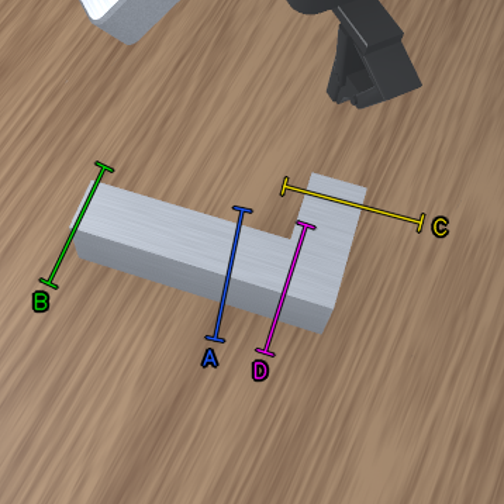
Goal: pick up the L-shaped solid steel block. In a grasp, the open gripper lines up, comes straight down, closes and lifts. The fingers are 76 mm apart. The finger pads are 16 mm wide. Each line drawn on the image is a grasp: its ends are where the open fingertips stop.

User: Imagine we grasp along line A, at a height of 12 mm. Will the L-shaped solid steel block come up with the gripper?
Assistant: Yes.
